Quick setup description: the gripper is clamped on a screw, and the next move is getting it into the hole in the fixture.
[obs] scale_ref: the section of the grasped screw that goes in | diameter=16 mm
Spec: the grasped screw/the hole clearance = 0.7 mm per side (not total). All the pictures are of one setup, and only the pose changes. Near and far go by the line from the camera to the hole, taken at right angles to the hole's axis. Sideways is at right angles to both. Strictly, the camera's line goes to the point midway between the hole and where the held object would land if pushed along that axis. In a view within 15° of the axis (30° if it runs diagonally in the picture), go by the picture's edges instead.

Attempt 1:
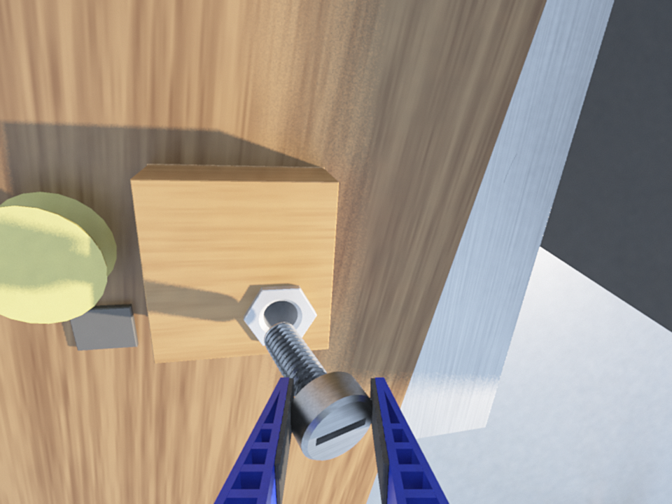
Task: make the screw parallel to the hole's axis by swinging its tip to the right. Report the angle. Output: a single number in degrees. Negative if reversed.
16
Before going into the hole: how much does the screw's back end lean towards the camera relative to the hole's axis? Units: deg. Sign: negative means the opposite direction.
-9
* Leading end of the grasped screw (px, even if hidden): (278, 335)
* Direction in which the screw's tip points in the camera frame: [-0.49, -0.44, 0.75]

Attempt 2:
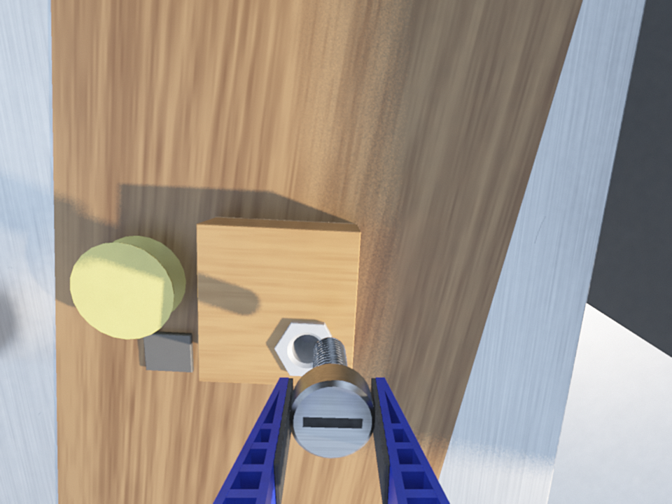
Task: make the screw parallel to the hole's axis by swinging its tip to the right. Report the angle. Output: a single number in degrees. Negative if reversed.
2
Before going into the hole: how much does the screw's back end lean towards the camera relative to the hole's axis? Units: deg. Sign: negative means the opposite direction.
0
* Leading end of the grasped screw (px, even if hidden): (329, 351)
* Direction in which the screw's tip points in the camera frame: [-0.03, -0.18, 0.98]

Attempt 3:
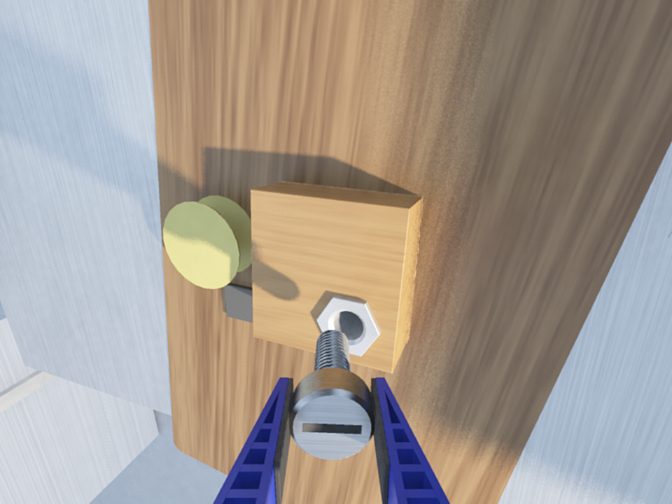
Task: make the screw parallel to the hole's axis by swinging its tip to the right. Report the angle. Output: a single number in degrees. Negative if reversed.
18
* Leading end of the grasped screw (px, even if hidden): (332, 342)
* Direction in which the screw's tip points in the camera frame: [0.00, -0.30, 0.95]

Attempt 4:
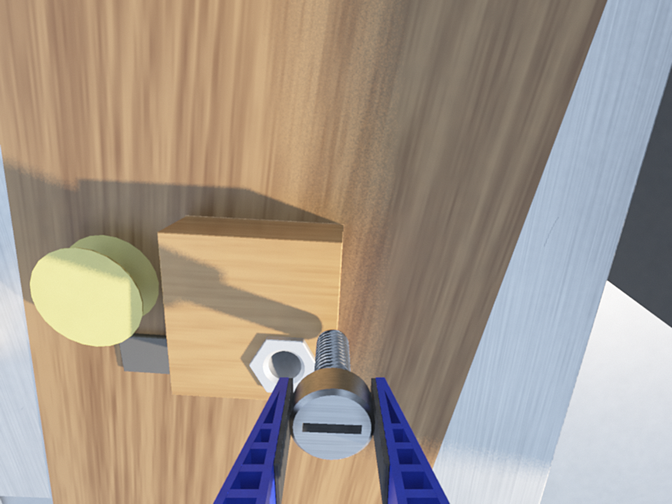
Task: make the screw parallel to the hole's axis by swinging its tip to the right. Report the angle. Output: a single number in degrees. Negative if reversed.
2
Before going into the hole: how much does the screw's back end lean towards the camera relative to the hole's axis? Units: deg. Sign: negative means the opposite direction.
1
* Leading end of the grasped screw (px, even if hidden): (332, 342)
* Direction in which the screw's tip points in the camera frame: [0.00, -0.30, 0.95]

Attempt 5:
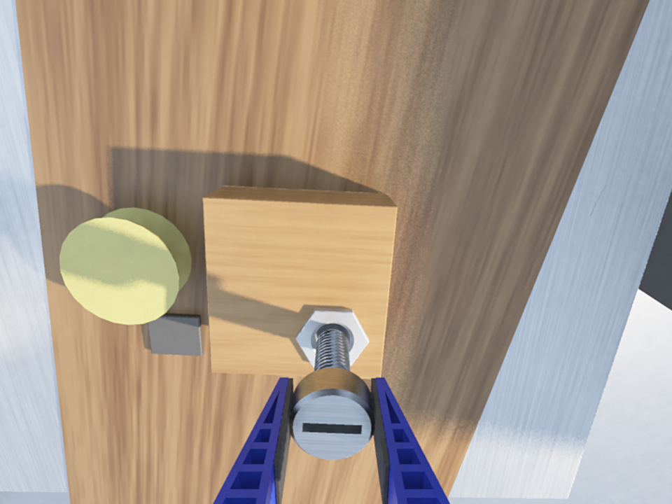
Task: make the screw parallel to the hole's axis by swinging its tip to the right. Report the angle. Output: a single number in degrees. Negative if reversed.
0
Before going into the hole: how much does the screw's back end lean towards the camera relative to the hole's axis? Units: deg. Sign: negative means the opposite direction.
0
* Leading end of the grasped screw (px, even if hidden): (332, 342)
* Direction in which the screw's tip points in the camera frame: [0.00, -0.30, 0.95]

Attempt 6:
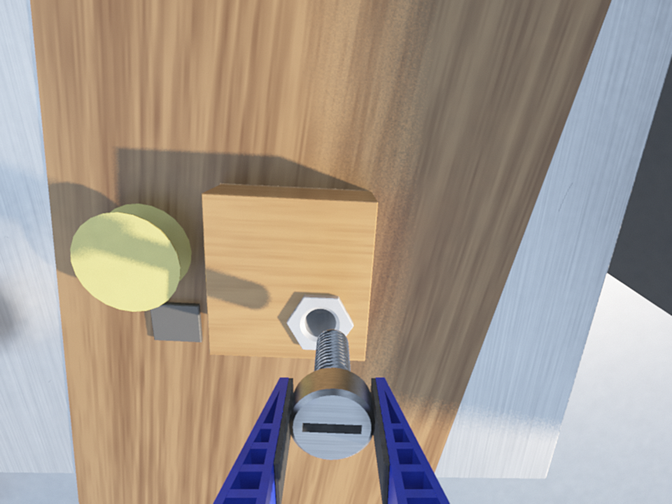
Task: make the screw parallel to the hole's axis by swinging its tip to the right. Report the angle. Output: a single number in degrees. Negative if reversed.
0
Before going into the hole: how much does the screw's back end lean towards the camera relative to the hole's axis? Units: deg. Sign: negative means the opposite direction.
0
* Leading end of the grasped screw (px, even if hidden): (332, 342)
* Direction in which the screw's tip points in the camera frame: [0.00, -0.30, 0.95]

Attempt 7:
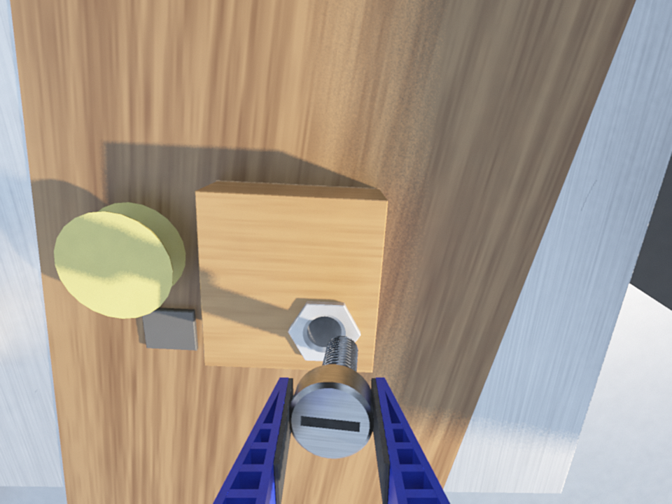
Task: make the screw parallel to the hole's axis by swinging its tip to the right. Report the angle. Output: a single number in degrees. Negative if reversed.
-5
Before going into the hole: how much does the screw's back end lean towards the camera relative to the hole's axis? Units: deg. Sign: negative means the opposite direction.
5
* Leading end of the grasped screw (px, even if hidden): (342, 349)
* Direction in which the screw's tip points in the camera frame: [0.10, -0.21, 0.97]

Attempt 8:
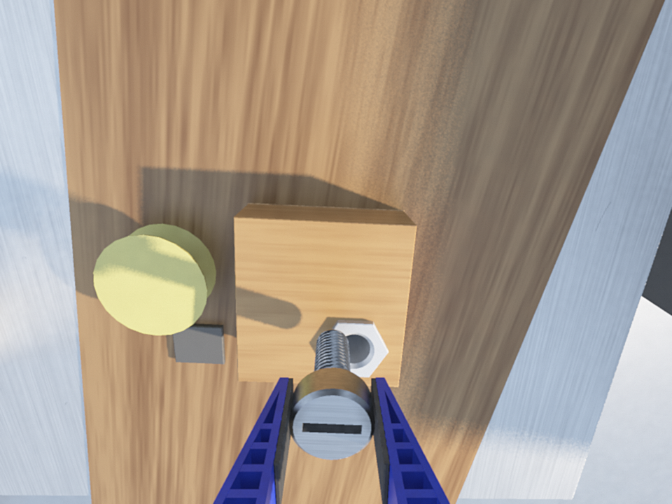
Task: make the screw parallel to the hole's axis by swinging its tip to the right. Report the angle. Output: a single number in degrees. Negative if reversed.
0
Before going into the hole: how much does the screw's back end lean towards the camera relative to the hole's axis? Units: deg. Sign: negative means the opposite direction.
0
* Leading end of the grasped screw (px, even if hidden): (332, 342)
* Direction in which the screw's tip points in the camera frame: [0.00, -0.30, 0.95]
